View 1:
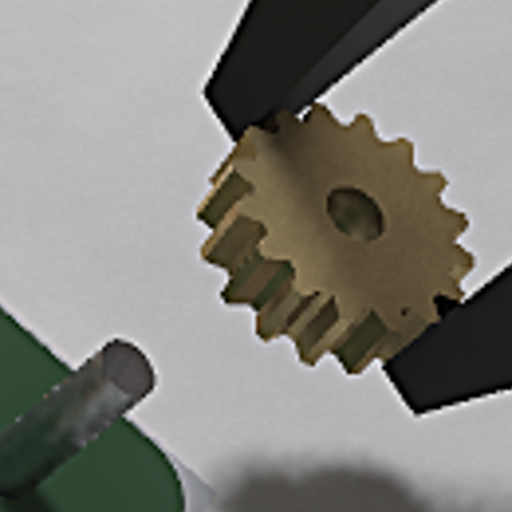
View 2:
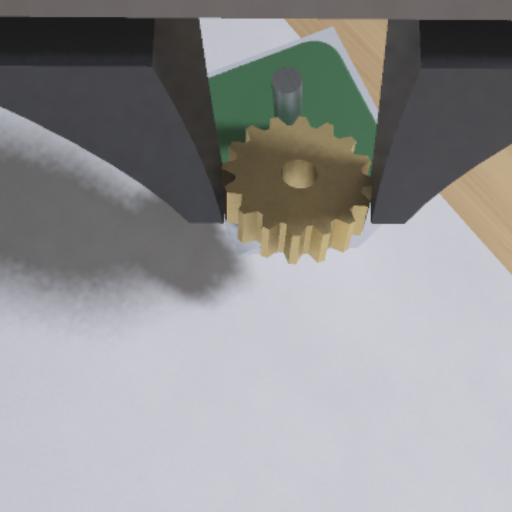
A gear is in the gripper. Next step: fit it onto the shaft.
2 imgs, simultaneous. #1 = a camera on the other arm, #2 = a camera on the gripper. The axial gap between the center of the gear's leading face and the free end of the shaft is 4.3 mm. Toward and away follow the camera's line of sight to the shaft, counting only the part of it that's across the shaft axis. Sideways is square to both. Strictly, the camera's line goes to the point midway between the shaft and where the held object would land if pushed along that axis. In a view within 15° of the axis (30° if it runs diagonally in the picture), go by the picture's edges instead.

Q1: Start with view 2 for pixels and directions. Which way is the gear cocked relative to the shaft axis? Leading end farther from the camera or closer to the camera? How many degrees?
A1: 11° closer

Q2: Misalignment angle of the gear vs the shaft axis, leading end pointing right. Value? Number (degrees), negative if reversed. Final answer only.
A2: -6

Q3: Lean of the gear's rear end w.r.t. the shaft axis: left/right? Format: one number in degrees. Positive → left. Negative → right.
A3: -6

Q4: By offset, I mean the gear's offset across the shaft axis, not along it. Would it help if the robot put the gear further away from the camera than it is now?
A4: Yes

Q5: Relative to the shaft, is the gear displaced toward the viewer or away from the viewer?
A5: Toward the viewer
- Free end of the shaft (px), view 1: [128, 368]
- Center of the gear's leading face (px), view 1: [317, 259]
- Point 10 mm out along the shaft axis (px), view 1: [186, 320]
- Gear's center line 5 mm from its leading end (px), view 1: [337, 235]
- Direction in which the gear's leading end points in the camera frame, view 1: [-0.44, 0.51, 0.74]
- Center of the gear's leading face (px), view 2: [295, 203]
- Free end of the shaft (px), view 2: [286, 80]
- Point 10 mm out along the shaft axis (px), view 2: [285, 49]
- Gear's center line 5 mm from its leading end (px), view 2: [297, 188]
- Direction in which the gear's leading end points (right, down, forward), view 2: [-0.12, 0.43, 0.89]
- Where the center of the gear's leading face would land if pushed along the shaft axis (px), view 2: [295, 213]
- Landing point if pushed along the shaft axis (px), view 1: [293, 279]

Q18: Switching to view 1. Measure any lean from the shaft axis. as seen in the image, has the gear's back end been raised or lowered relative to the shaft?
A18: it's been raised.

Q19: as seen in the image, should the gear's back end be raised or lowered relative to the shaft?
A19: it should be lowered.
